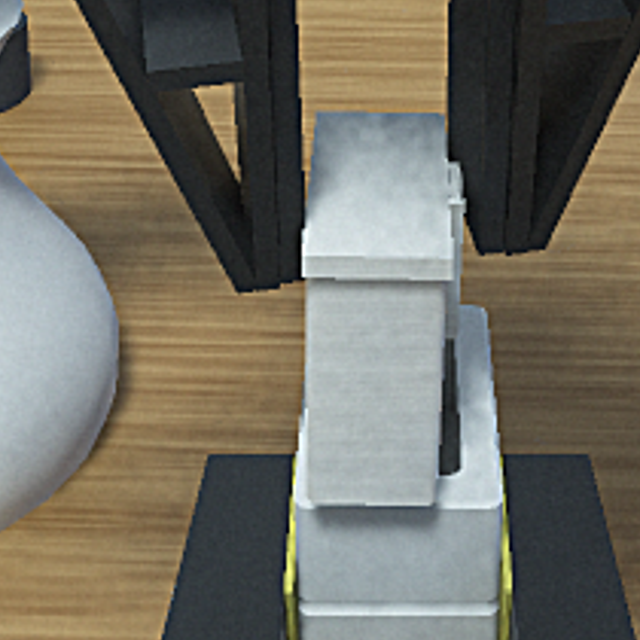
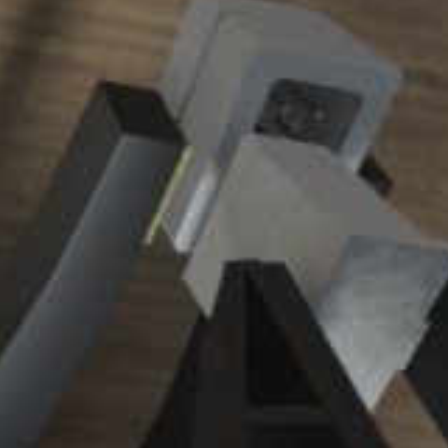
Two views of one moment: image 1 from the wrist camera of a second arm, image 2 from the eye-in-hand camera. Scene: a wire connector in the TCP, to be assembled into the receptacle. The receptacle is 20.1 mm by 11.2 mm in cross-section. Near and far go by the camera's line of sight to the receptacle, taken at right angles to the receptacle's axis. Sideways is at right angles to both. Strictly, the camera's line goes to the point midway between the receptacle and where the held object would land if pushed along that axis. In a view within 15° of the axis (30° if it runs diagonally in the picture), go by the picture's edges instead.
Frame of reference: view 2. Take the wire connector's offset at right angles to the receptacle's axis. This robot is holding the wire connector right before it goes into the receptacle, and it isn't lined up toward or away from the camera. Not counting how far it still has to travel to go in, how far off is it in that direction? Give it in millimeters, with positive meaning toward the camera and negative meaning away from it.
-1.5 mm
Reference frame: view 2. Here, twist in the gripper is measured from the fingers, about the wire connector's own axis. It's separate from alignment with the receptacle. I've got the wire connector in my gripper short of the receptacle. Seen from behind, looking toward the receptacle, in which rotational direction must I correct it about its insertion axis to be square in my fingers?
Counter-clockwise
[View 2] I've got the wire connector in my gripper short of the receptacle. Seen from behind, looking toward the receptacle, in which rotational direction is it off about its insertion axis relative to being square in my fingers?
Clockwise
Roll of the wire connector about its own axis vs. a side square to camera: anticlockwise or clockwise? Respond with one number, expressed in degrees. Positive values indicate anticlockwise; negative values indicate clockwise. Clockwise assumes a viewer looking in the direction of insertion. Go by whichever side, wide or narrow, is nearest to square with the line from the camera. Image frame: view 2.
35
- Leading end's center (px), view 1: [373, 422]
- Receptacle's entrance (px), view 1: [398, 394]
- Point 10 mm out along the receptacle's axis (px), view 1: [398, 307]
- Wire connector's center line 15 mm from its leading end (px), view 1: [376, 284]
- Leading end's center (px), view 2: [253, 215]
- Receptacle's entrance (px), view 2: [285, 165]
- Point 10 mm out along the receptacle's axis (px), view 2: [320, 204]
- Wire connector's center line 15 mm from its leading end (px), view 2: [308, 281]
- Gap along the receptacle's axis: 2.1 mm
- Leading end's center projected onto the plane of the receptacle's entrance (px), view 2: [247, 207]
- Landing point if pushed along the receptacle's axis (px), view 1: [373, 441]
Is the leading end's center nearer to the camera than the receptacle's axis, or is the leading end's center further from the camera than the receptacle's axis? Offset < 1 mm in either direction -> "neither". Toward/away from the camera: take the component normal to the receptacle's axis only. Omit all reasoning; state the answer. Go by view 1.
Nearer
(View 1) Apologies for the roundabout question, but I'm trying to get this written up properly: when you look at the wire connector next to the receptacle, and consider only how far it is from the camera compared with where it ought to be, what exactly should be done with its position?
Move it farther from the camera
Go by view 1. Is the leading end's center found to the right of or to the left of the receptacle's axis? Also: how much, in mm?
2.3 mm left
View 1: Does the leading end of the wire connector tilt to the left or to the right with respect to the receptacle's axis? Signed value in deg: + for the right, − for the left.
-1
